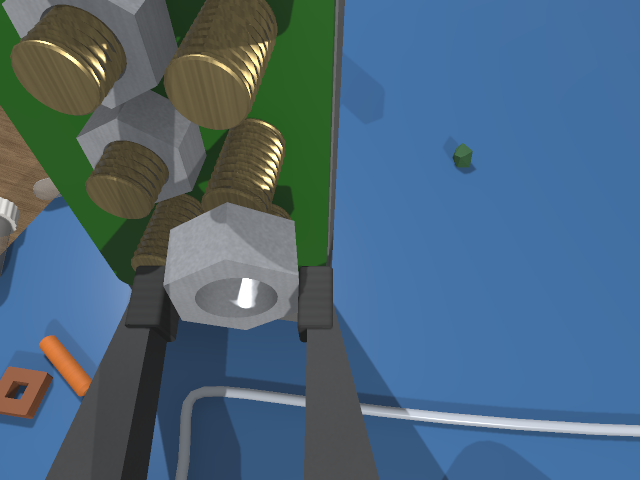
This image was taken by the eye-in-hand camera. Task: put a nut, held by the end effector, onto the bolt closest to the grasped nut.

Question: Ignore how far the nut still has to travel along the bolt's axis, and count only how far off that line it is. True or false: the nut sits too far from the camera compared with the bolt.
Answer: False
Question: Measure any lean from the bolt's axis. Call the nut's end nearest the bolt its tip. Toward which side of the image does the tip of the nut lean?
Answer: Left
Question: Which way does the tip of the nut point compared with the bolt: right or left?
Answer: Left
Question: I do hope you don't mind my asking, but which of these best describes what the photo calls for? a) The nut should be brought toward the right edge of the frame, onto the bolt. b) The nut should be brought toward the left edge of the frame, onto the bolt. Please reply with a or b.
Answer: b
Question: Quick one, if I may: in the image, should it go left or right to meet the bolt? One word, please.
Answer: left
